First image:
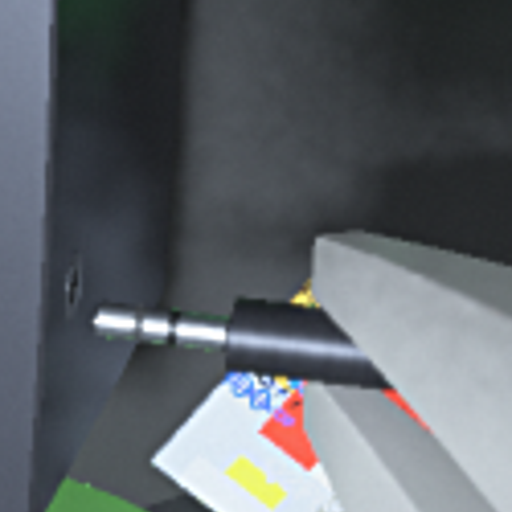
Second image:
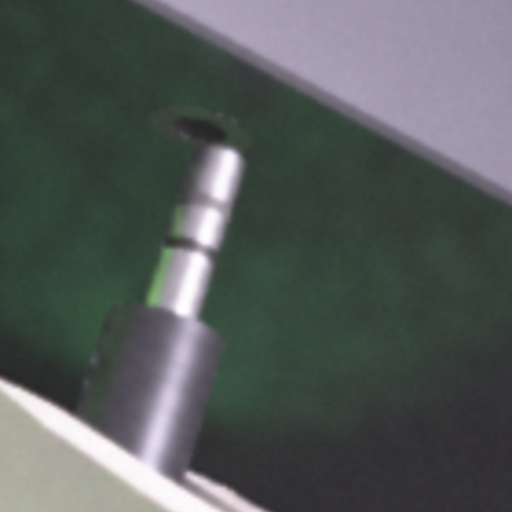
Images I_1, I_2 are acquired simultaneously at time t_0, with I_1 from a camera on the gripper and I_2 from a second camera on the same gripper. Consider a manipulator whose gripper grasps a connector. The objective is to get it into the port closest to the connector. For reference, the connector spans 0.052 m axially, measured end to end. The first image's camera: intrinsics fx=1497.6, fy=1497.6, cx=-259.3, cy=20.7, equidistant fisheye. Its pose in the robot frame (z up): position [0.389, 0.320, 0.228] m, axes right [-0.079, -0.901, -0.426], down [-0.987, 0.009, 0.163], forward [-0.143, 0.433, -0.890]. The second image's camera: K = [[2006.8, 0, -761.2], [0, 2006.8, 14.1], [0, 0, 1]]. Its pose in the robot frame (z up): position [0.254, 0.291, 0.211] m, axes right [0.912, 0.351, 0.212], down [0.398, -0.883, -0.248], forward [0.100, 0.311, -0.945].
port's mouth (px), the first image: (73,286)
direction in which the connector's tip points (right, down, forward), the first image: [-0.91, -0.07, 0.42]
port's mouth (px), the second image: (199,129)
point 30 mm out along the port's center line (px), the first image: (359,316)
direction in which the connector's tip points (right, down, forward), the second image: [0.43, -0.85, 0.32]
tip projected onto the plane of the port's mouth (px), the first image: (61,313)

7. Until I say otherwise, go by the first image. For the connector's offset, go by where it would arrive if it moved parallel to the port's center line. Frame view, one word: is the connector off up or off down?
down

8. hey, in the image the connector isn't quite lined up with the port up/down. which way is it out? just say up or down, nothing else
down

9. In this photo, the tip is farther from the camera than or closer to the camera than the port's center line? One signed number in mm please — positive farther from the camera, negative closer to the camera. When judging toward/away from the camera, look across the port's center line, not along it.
-4.3

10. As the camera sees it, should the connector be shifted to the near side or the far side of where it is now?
the far side
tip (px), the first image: (95,318)
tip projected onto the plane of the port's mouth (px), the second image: (233,108)
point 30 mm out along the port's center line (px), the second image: (85,505)
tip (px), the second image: (220,151)
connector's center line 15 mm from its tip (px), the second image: (161,341)
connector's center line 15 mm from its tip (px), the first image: (241,335)

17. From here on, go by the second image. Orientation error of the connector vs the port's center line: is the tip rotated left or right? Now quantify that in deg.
0 degrees
